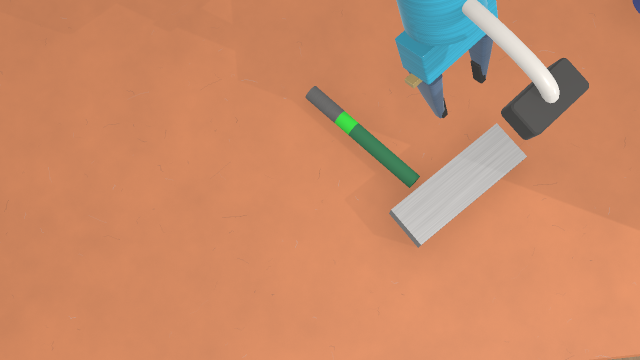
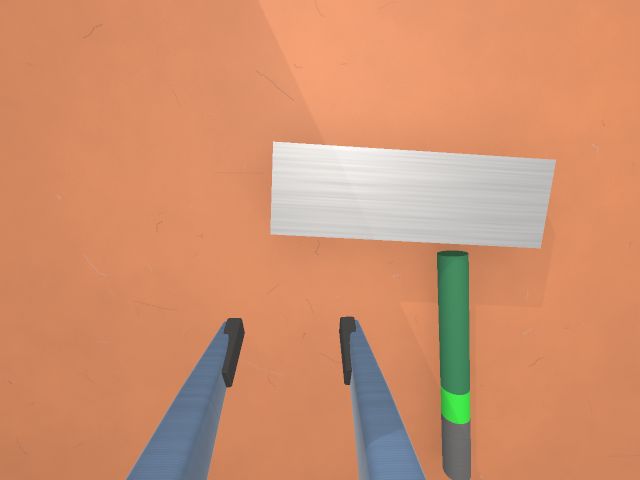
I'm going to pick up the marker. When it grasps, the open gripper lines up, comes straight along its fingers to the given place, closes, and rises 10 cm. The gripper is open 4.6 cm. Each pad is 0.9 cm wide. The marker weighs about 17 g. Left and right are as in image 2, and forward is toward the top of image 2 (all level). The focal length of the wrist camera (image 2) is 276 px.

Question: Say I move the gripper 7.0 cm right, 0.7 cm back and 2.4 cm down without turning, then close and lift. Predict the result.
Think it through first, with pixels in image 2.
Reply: Open fingertips: (376, 316) and (455, 315)
Their height above the table: 0.7 cm
Way in: a finger hits the marker at (463, 338).
Answer: A finger hits the marker on the way in.

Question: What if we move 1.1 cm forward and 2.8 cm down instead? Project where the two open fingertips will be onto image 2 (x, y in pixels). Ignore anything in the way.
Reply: (254, 284) and (334, 284)

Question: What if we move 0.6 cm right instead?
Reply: (255, 325) and (351, 324)

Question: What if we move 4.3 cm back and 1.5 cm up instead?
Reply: (239, 429) and (341, 427)

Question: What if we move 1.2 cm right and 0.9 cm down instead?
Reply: (270, 317) and (360, 316)
